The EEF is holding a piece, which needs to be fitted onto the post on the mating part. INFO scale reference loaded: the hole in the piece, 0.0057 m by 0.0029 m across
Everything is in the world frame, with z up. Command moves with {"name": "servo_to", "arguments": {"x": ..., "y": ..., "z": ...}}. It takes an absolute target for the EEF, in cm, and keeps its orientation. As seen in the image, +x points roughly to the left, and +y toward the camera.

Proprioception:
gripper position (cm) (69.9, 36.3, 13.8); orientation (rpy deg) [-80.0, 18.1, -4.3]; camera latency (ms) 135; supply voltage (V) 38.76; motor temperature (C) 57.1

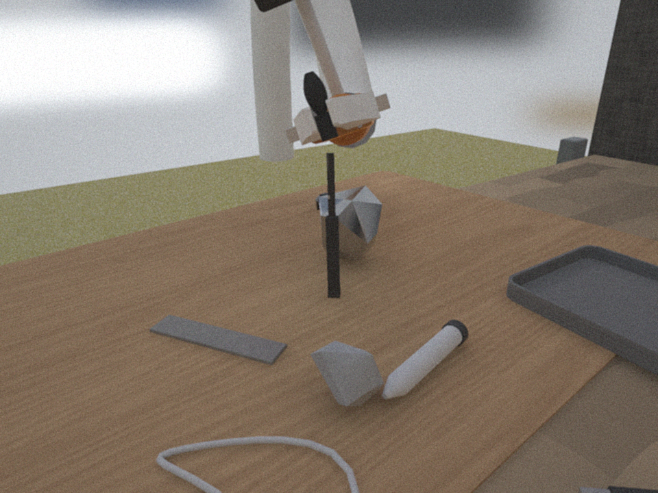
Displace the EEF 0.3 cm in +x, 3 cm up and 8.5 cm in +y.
{"name": "servo_to", "arguments": {"x": 70.2, "y": 44.8, "z": 16.8}}
